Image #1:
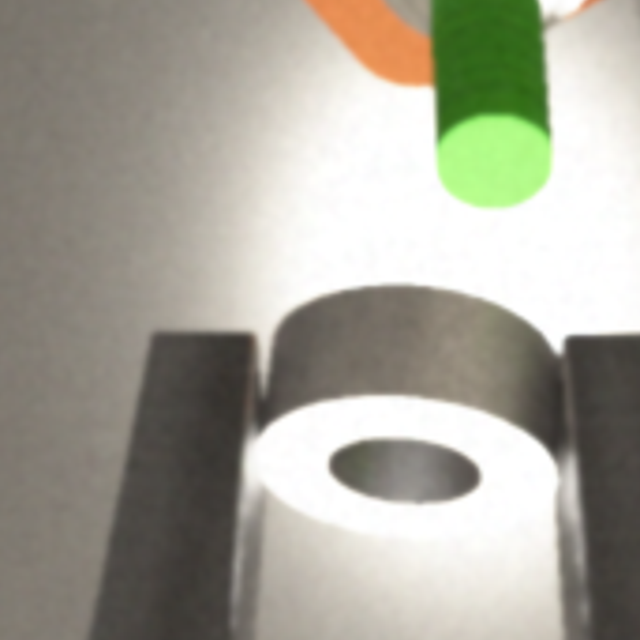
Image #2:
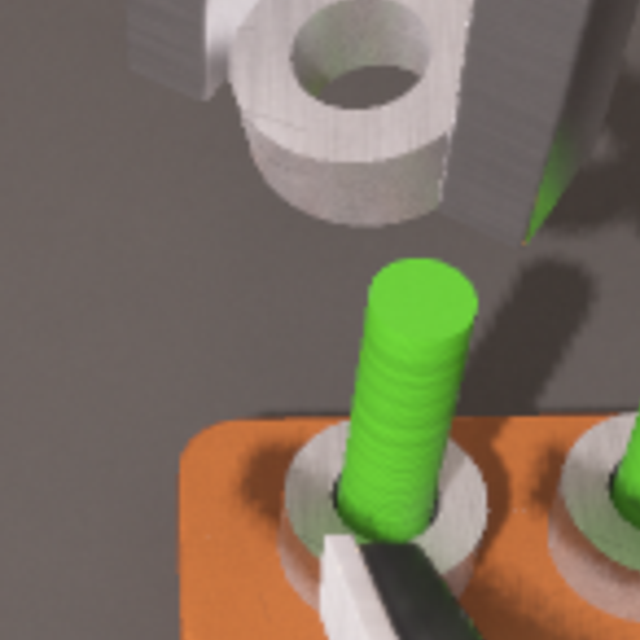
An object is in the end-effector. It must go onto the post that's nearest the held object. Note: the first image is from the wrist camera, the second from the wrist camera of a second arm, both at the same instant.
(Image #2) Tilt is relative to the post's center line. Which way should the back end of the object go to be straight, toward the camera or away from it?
Away from the camera, by 13.2°.

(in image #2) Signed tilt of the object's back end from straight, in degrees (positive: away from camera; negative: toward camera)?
-13.2°

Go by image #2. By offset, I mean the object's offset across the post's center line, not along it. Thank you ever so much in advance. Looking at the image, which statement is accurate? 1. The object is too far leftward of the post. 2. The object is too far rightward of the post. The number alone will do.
1

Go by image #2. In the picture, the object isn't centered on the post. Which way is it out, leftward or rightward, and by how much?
Leftward, 7 mm

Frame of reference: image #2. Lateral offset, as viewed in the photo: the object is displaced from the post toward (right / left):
Left

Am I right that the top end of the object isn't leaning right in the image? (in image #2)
Yes

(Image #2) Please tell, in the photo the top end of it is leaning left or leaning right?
left

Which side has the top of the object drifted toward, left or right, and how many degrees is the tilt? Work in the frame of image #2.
Left, 10.4°

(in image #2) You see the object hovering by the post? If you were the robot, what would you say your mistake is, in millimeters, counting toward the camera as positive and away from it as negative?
-1 mm
